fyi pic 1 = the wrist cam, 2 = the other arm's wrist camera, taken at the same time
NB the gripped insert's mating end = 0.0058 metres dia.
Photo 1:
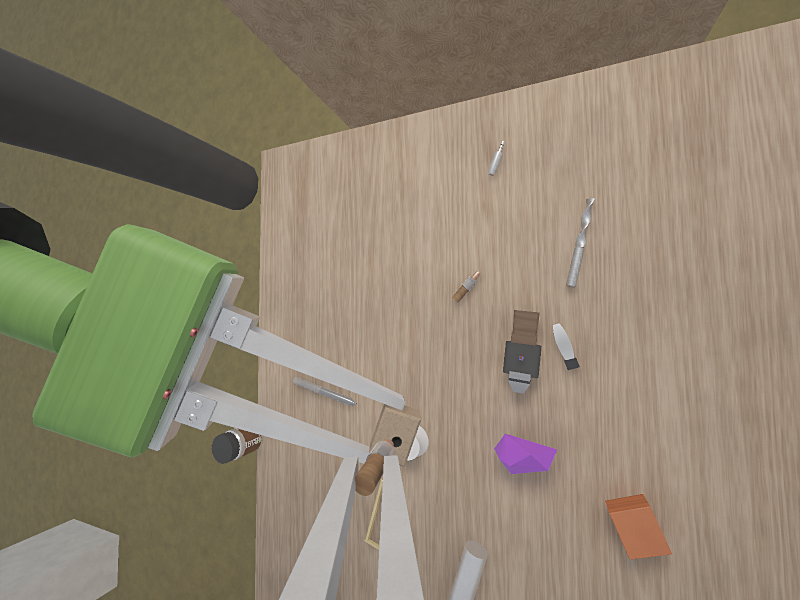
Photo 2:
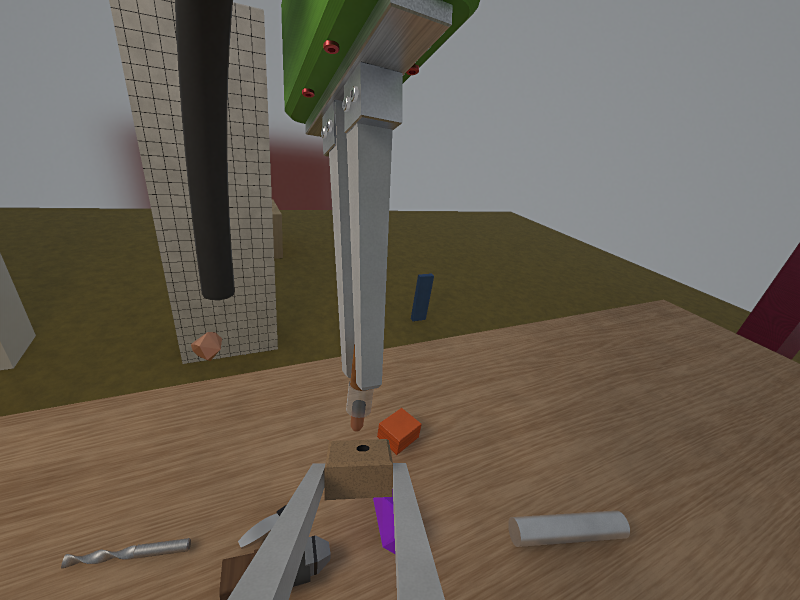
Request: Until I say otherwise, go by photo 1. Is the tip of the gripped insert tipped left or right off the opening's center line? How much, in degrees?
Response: right, 15°

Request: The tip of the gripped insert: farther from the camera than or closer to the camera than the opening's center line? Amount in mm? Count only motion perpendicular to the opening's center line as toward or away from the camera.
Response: closer, 5 mm

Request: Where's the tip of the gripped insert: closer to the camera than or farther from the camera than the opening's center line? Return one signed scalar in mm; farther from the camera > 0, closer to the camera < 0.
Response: -5

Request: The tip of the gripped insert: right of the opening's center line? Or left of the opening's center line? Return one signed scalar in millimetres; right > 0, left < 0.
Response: -4

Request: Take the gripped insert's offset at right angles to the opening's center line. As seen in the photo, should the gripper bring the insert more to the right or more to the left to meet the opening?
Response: It should bring it more to the right.

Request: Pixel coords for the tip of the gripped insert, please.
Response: (389, 442)

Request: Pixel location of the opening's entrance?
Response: (396, 441)

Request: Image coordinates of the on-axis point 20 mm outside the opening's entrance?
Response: (397, 458)

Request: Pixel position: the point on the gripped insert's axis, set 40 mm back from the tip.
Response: (364, 483)

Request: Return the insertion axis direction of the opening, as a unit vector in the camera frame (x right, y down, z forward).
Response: [-0.02, -0.02, 1.00]

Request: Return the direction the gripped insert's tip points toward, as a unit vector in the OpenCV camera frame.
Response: [0.24, -0.02, 0.97]

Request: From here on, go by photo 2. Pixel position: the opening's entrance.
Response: (362, 448)

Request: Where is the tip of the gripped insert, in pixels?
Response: (356, 428)

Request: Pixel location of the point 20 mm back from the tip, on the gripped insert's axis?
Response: (360, 390)

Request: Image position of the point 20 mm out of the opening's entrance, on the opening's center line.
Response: (363, 406)

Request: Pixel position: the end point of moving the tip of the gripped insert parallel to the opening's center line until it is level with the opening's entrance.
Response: (356, 454)

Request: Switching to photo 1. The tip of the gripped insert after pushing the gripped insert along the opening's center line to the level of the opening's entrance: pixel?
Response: (389, 433)
